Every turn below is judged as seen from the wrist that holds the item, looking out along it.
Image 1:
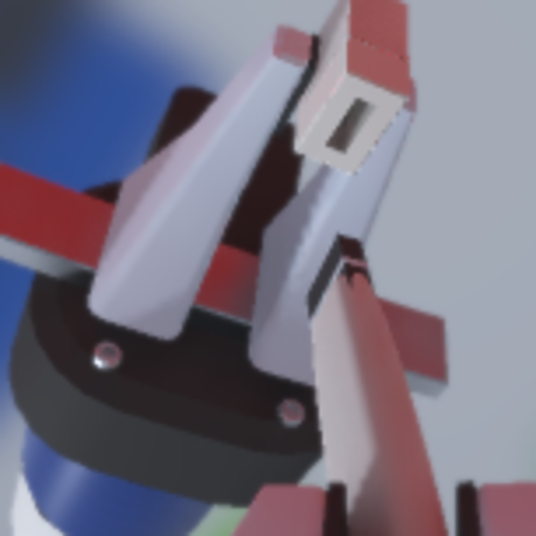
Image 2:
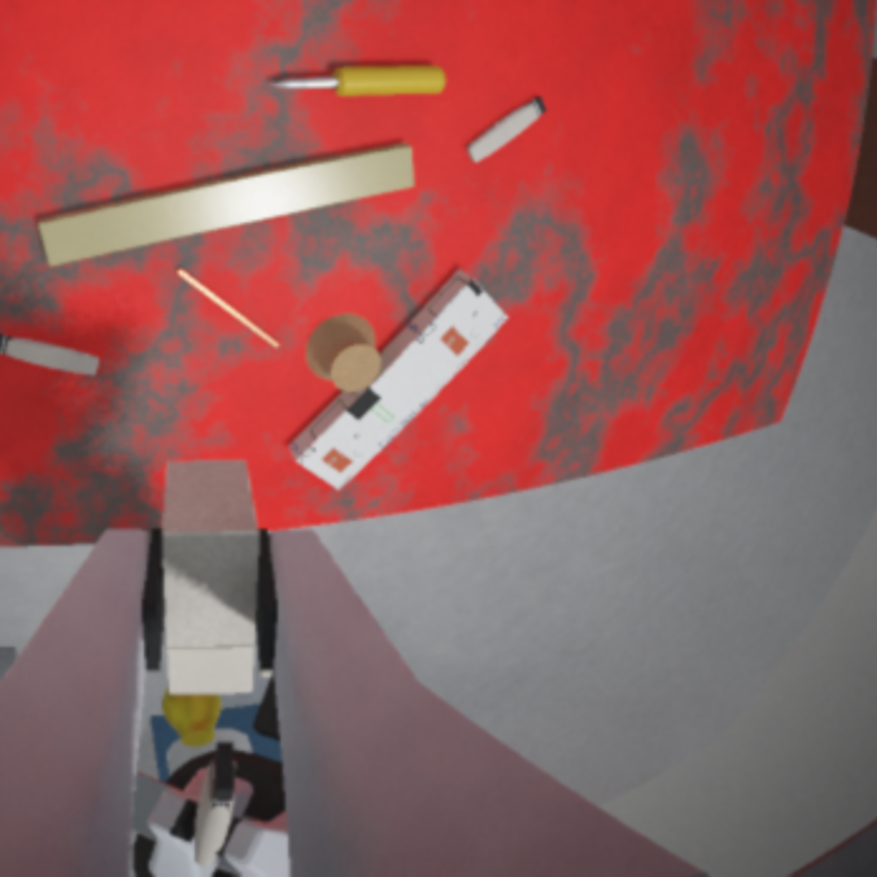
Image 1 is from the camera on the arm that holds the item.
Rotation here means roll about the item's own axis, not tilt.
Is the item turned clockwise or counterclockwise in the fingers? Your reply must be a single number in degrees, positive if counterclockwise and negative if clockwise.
-26
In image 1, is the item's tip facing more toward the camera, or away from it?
away
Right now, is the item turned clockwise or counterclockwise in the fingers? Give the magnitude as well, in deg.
26° clockwise
